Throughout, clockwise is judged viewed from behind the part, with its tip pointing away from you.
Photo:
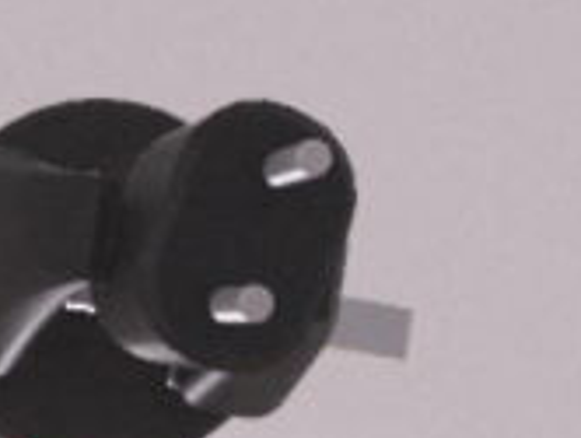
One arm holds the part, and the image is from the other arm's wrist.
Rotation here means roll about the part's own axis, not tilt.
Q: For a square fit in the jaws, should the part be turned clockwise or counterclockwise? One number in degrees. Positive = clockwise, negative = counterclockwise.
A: +13
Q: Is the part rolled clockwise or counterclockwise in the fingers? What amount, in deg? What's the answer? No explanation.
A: counterclockwise, 13 deg
